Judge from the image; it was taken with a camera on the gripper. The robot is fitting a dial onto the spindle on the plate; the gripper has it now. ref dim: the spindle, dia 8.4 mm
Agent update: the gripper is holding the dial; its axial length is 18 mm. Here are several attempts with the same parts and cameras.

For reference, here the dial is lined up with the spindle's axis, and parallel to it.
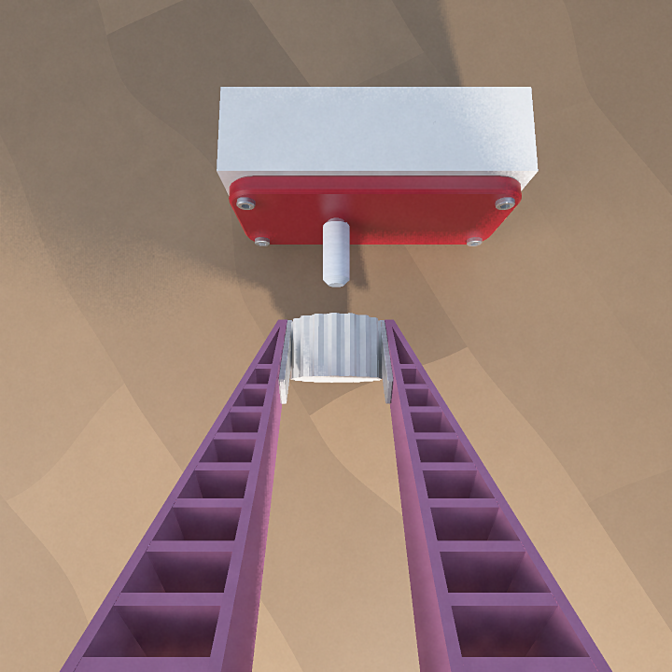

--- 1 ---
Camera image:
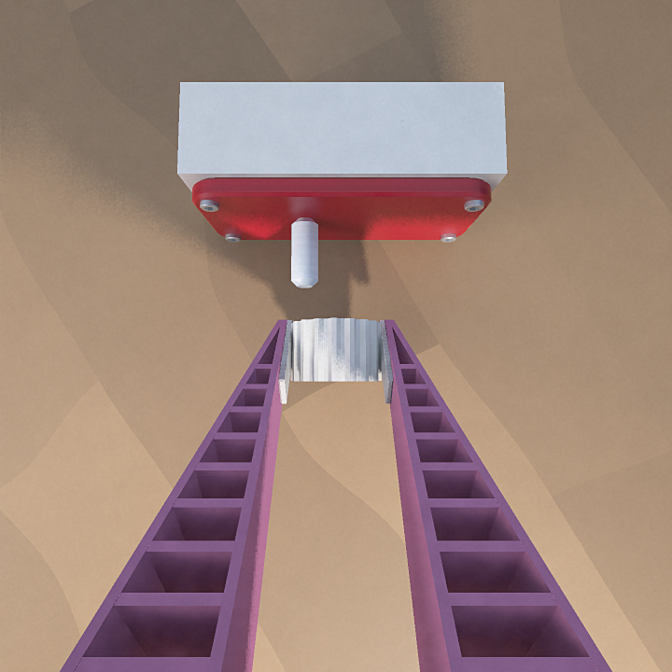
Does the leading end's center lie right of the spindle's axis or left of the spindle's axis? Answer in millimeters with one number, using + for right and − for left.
9.8
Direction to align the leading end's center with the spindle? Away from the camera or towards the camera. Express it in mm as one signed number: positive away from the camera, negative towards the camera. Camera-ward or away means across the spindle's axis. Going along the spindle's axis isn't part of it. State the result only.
0.4
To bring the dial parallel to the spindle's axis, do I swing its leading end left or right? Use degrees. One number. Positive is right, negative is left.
0
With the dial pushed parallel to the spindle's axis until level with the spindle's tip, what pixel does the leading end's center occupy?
[336, 286]
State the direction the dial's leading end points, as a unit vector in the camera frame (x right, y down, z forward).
[0.00, -1.00, 0.09]

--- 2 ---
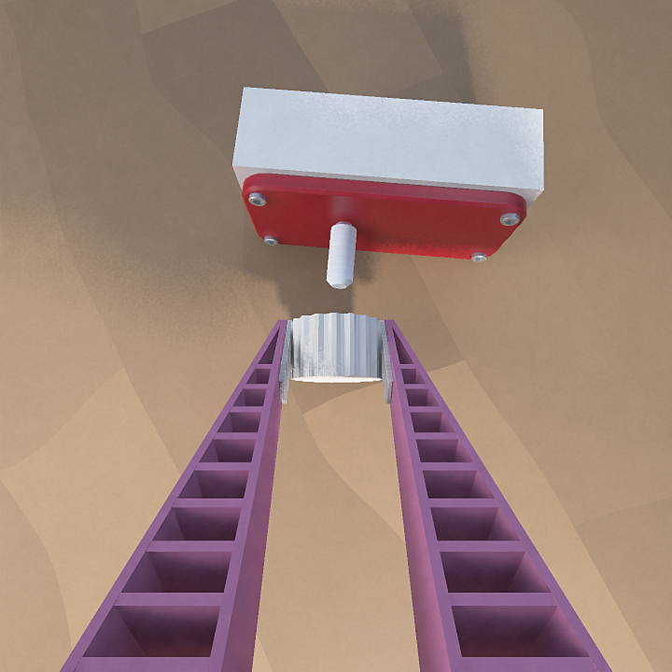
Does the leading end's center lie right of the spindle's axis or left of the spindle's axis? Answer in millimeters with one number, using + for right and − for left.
0.1
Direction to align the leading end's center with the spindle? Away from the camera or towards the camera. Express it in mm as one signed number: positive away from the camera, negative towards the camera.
2.2
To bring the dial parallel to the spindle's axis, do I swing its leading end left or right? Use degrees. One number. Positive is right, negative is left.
5
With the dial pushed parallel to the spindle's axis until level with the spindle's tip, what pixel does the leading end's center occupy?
[339, 284]
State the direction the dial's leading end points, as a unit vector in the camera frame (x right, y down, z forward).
[0.00, -0.99, 0.17]

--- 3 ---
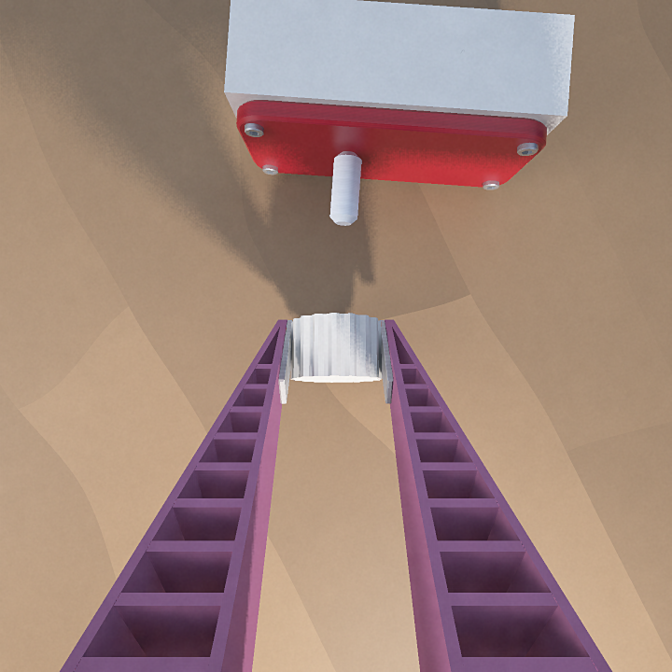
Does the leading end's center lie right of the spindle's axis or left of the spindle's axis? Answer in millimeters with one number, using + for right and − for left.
0.0
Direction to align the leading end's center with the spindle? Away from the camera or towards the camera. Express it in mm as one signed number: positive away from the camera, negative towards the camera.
-1.3
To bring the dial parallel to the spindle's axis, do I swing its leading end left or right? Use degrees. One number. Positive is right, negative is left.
4
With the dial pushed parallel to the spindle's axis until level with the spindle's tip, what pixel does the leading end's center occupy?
[343, 224]
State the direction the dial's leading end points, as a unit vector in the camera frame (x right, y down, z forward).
[0.00, -0.99, 0.17]

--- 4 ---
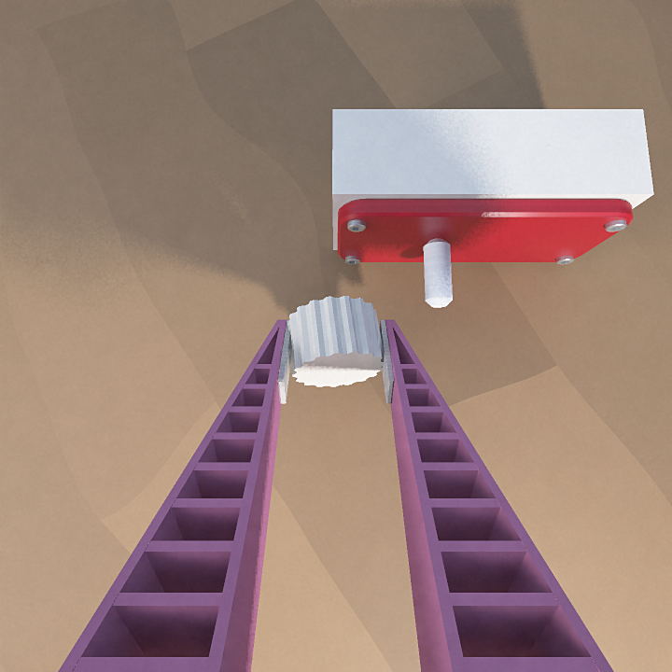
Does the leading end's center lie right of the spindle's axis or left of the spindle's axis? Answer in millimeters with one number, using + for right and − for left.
-33.2
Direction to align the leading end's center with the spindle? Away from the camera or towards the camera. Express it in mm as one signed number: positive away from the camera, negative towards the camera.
4.1
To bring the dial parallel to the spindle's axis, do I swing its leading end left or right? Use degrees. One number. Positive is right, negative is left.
9
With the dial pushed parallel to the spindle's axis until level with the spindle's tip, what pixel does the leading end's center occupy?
[332, 305]
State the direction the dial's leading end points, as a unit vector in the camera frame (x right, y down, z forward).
[-0.12, -0.90, 0.42]

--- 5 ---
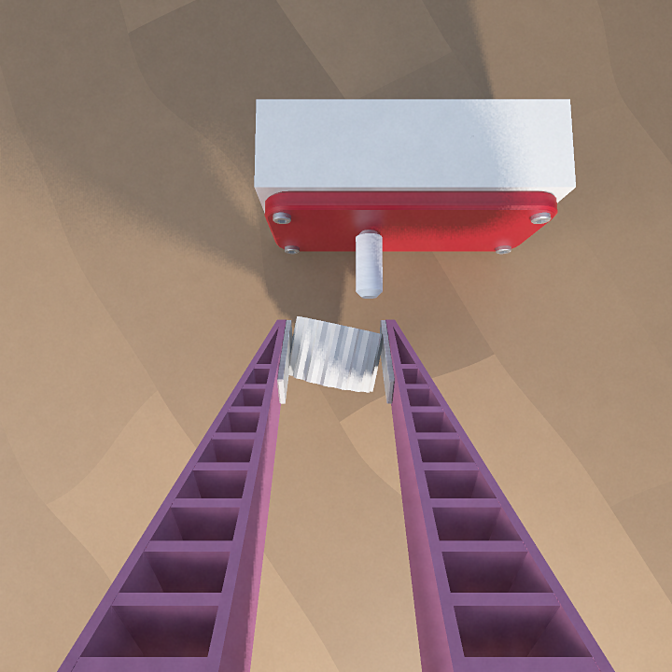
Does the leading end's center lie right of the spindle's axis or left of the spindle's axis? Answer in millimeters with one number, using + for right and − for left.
-8.9
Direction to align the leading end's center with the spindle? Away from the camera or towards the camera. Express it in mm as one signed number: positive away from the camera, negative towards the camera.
3.0
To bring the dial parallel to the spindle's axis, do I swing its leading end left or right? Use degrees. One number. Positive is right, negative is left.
-12
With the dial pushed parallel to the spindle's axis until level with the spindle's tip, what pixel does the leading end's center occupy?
[340, 295]
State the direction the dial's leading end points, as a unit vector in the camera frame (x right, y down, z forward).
[0.21, -0.98, -0.01]
